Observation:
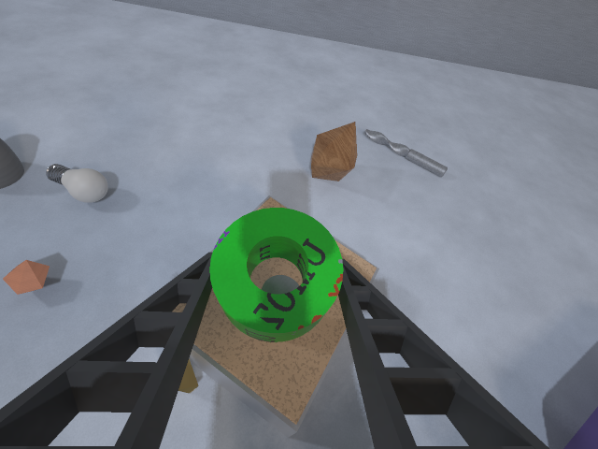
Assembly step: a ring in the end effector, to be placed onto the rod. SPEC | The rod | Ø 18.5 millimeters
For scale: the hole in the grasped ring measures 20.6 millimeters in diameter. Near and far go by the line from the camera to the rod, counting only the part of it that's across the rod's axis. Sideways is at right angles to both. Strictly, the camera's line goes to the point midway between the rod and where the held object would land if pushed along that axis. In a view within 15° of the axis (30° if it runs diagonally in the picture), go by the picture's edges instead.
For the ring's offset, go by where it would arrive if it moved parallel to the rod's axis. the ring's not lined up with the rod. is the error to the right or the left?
to the left
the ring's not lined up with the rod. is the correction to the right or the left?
to the right
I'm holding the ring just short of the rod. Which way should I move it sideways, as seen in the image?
Right.
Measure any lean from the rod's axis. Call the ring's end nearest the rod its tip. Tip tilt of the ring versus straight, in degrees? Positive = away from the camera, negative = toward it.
+10°
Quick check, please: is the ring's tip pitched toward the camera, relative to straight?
No
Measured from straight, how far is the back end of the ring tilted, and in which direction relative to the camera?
10°, toward the camera
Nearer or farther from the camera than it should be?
nearer
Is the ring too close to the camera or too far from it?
Too close
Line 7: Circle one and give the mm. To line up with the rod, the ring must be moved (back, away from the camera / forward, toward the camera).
Back, away from the camera, 4 mm
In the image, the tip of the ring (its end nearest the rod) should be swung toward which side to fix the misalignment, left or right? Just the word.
left
